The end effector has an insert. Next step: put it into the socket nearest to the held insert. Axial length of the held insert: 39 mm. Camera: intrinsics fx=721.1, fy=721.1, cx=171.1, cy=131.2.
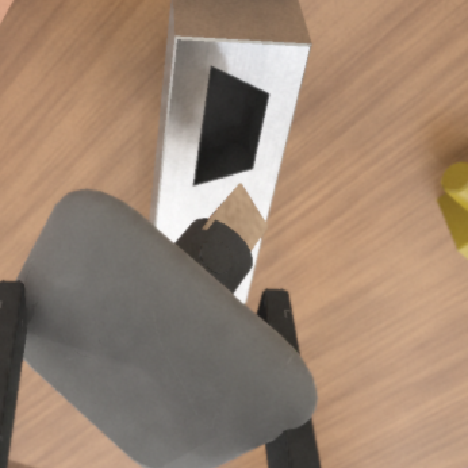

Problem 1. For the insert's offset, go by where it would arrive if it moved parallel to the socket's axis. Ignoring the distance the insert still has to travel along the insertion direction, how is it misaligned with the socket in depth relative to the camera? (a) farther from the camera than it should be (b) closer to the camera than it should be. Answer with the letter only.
a

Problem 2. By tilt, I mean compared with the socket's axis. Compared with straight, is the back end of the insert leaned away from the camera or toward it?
Toward the camera

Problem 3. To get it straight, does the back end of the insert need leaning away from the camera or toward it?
Away from the camera

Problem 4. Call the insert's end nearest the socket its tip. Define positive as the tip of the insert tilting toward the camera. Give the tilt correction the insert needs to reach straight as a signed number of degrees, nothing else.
7

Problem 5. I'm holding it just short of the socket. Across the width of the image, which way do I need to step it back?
To the right.

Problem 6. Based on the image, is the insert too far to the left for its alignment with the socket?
Yes

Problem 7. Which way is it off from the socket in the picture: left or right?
Left

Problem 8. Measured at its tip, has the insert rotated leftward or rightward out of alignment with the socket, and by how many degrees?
Rightward, 33°

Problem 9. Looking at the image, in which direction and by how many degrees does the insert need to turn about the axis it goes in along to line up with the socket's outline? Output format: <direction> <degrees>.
counterclockwise 21
